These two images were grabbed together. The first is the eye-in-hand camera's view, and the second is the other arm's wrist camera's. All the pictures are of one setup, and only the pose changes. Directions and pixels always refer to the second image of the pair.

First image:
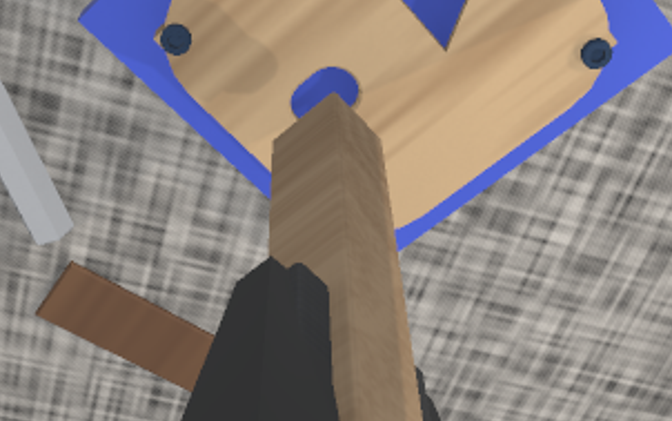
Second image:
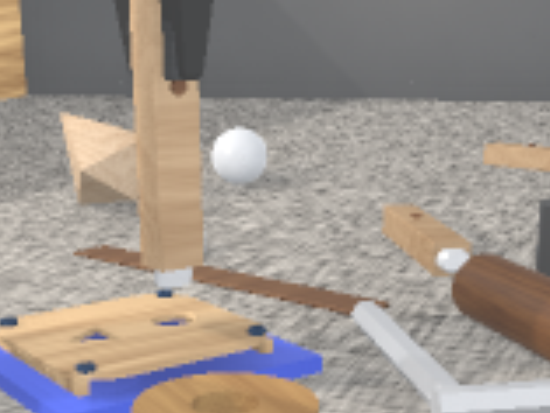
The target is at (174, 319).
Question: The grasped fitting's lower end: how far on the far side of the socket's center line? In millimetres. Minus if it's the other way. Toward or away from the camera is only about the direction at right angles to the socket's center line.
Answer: 0
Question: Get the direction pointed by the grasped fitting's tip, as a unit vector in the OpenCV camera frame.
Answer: [0.03, 0.95, 0.31]

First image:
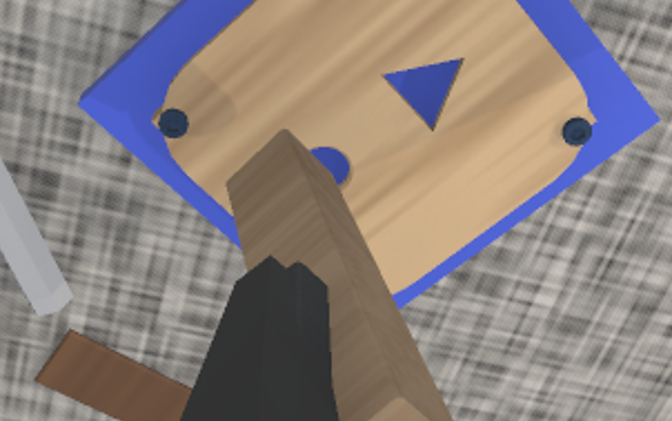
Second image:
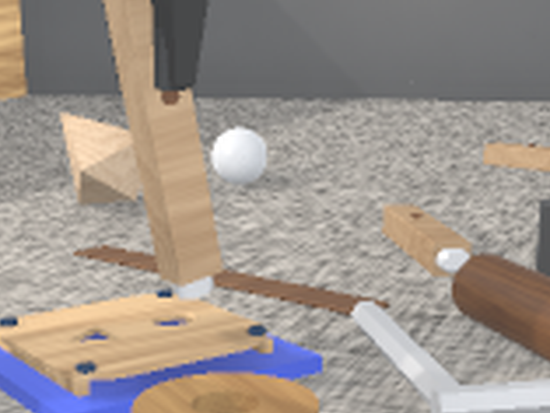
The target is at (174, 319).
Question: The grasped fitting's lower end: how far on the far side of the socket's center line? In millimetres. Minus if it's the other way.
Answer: -8
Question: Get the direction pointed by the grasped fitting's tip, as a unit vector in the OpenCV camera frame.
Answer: [0.17, 0.91, 0.38]

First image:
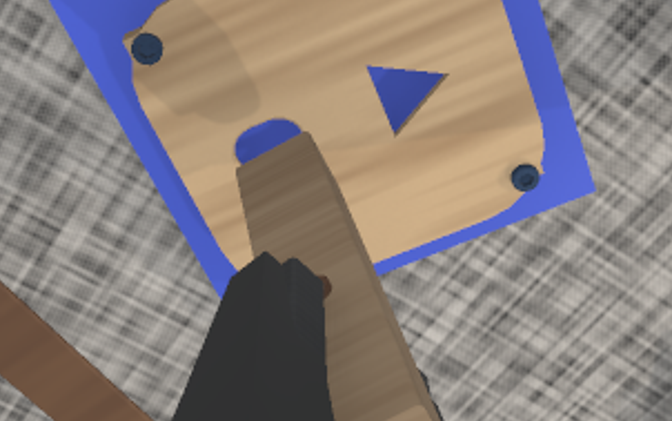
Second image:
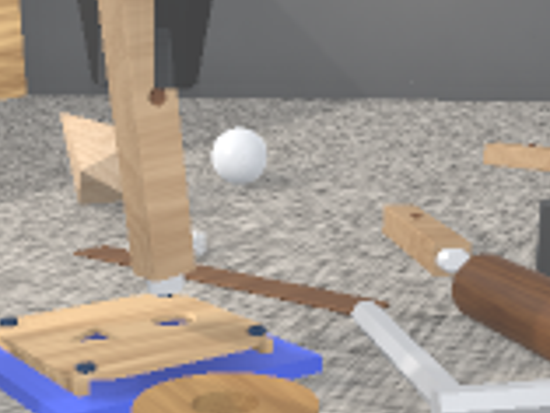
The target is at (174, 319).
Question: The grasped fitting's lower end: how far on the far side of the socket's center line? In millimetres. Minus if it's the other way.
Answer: -1
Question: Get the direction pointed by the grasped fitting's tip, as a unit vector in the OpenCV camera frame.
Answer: [0.09, 0.92, 0.39]

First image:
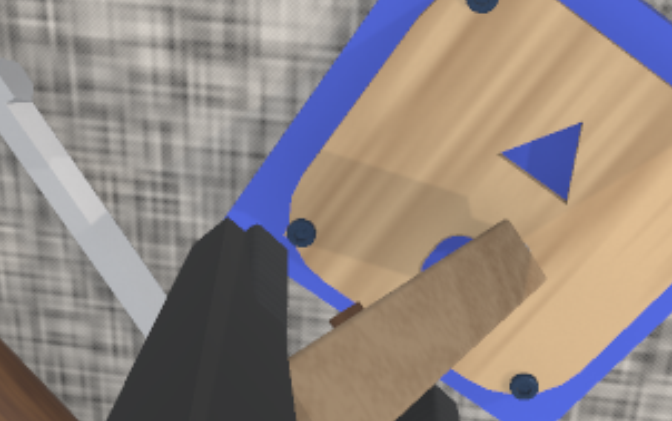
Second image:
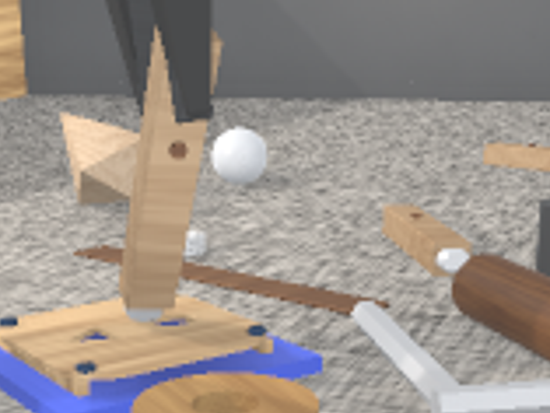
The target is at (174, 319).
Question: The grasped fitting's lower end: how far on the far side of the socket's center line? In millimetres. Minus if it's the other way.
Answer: 1
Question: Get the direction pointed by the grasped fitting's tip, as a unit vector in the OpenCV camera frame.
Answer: [-0.17, 0.81, 0.57]
